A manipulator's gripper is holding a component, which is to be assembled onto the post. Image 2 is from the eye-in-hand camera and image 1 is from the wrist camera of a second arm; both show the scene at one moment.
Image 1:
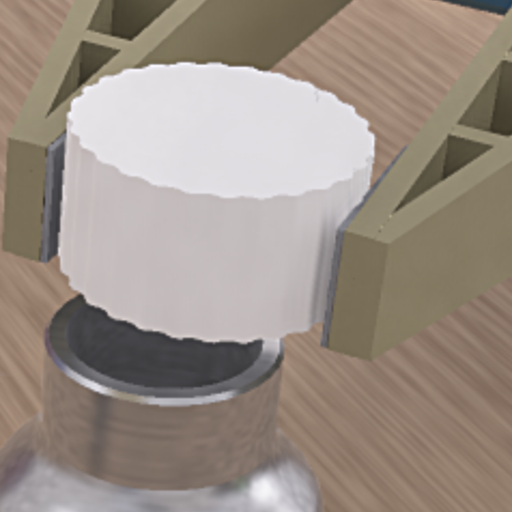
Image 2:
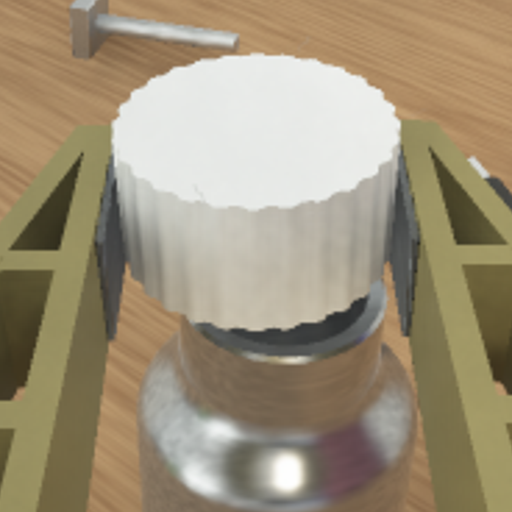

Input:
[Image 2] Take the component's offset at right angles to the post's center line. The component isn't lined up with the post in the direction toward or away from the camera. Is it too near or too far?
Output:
Too near
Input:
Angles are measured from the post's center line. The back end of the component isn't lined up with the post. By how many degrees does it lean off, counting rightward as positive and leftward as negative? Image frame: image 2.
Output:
-2°
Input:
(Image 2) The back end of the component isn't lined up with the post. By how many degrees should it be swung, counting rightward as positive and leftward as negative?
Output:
+2°
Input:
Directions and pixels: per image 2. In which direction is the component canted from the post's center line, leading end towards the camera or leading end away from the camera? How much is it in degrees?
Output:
0 degrees
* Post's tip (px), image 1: (164, 335)
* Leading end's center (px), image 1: (206, 263)
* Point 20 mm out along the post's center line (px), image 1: (174, 174)
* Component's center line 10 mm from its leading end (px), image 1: (215, 182)
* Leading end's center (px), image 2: (257, 239)
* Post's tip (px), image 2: (283, 285)
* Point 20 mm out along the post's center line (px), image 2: (289, 156)
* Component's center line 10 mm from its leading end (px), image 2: (256, 172)
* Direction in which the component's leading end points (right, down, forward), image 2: [0.02, 0.80, 0.59]
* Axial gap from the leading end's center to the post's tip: 9.1 mm
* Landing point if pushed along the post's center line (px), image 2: (255, 295)
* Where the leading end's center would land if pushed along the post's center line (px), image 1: (200, 335)
